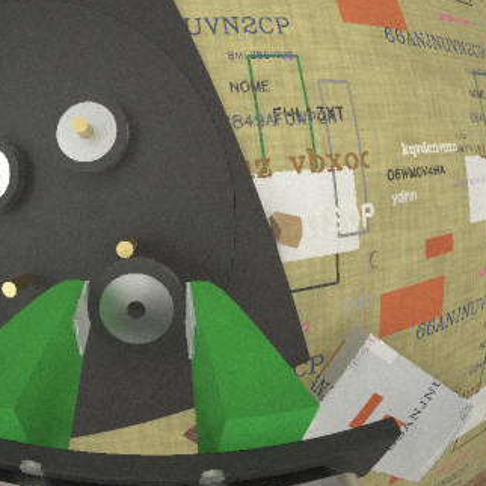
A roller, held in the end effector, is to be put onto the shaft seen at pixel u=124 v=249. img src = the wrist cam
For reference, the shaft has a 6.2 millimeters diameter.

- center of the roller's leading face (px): (138, 302)
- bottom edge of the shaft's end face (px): (124, 257)
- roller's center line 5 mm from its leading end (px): (137, 306)
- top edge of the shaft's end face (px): (124, 241)
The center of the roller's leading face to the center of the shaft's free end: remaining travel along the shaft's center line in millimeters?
Unclear from nearly end-on: roughly 0 to 4 mm. A side view would settle it.
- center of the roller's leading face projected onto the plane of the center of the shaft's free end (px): (138, 301)
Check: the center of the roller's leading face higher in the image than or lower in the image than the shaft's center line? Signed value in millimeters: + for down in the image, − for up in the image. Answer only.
+19.6
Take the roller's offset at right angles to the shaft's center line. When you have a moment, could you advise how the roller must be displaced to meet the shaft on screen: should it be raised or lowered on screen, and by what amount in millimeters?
Raised, 19.6 mm
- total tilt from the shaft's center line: 2°
